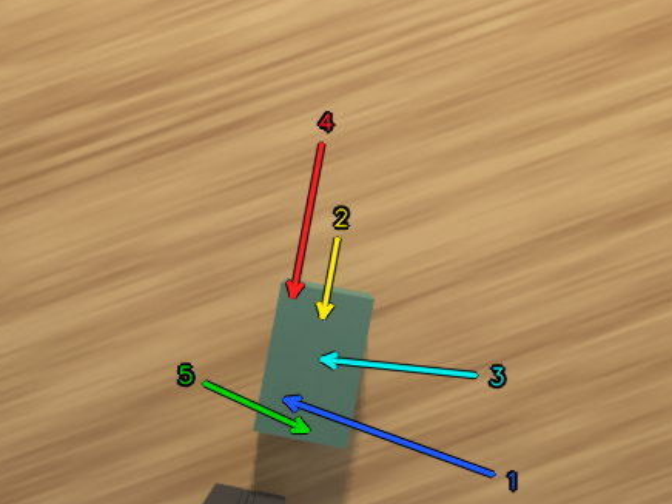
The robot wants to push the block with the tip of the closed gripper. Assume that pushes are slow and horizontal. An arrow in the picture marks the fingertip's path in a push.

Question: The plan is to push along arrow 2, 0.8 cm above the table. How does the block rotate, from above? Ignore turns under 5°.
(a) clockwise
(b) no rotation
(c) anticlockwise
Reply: b
